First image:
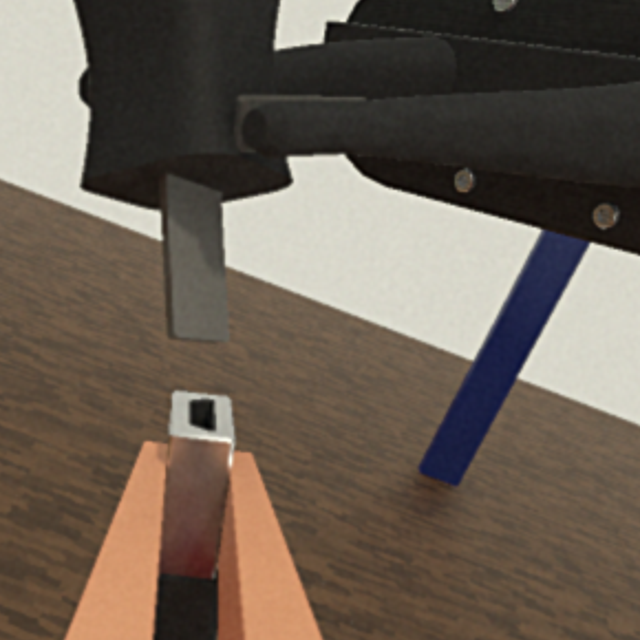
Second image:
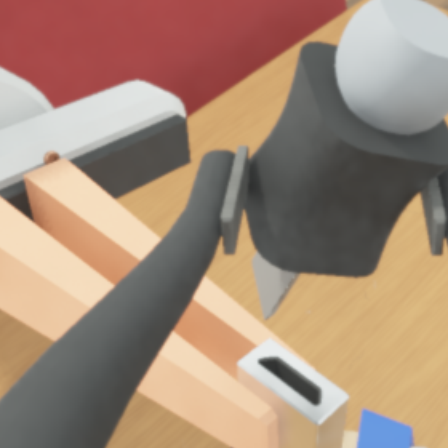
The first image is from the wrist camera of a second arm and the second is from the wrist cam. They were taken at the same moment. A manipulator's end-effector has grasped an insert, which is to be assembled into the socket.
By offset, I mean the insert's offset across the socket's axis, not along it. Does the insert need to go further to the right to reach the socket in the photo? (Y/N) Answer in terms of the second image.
Y
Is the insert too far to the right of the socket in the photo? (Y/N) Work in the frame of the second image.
N
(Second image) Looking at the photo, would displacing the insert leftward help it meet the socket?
No
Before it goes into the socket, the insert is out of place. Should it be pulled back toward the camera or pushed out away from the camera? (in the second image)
Pulled back
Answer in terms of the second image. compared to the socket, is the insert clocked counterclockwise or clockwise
clockwise
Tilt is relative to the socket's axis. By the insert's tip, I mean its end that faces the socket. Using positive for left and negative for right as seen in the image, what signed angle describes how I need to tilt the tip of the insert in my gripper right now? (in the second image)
-21°
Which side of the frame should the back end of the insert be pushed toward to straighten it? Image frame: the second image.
Left
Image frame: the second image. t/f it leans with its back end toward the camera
true
